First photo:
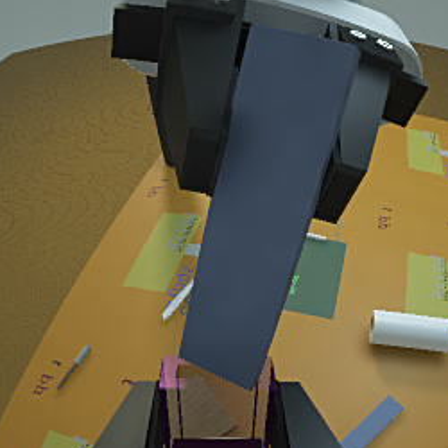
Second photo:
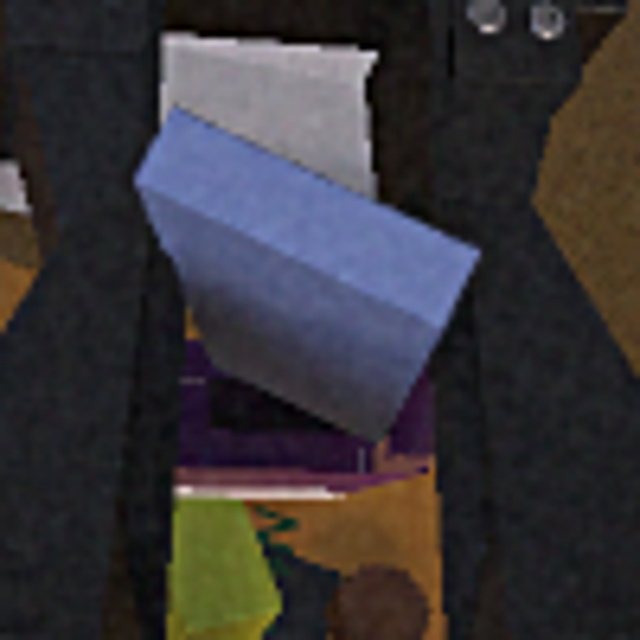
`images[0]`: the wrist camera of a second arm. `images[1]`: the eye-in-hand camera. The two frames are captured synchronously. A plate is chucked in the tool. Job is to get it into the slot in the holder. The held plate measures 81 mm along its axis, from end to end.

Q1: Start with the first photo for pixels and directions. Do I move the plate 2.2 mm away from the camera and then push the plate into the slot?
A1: No. Tilt the plate's rear end 12° left, pivoting on its tip. Roll it 26° counterclockwise, as seen from its rear end. Then make that move, and guide it straight in.
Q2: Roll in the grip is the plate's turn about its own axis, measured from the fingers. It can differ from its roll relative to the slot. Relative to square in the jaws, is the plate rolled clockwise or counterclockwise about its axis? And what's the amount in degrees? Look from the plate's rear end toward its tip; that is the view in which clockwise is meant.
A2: clockwise, 26°
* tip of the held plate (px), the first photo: (218, 369)
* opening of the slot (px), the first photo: (217, 371)
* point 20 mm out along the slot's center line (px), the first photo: (217, 305)
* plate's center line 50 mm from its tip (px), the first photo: (268, 179)
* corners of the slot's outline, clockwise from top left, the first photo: (177, 364), (257, 364), (258, 378), (176, 378)
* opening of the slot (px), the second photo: (302, 406)
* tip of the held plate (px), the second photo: (305, 384)
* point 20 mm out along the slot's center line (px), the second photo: (343, 384)
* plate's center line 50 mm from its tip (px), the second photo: (305, 305)
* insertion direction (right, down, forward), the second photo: [-0.22, 0.29, 0.93]
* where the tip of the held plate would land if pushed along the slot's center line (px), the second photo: (301, 387)
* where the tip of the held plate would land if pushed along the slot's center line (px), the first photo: (218, 376)
